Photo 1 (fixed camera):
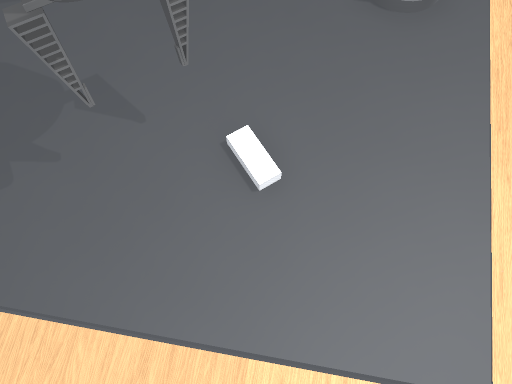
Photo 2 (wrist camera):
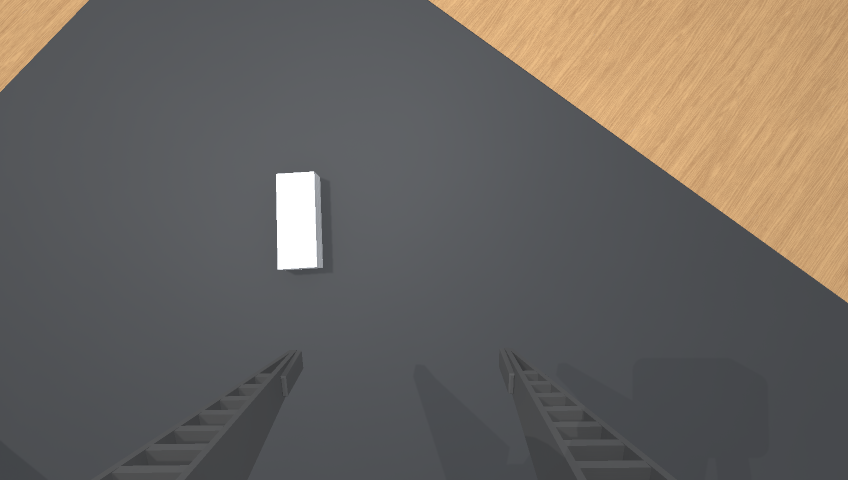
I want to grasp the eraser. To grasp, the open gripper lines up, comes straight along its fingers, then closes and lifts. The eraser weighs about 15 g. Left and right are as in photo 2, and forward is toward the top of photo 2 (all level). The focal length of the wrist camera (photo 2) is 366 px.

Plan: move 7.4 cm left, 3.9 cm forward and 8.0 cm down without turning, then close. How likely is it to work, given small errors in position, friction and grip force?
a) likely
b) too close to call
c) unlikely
a

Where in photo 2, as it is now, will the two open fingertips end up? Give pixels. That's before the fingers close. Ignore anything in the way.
[229, 268] and [353, 266]

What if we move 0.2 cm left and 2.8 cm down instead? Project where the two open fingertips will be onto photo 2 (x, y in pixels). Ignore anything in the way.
[318, 346] and [482, 344]

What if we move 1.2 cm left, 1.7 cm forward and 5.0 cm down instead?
[312, 308] and [458, 306]

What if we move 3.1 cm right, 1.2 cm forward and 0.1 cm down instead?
[381, 326] and [574, 324]
